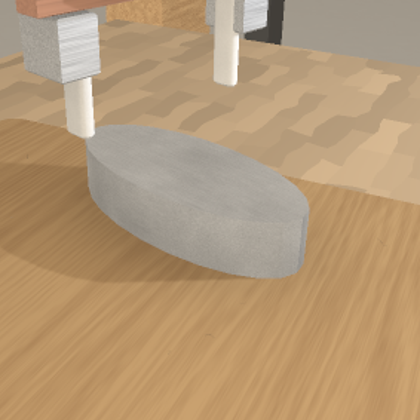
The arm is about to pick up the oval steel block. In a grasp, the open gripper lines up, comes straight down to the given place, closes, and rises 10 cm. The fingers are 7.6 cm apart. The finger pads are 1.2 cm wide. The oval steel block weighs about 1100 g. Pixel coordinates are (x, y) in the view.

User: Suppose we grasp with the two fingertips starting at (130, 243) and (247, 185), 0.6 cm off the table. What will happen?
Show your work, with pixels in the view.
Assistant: Way in: clear.
The fingers overlap it by 2.0 cm from their tips.
Width at the pads: 5.6 cm
Once gripped, the pads press on it head-on.
Weight: about 1100 g
Center of mass: (186, 191), 0.7 cm horizontally from the middle of where it's gripped
The pads can hold that.
Answer: It's held firmly, and lifts cleanly.
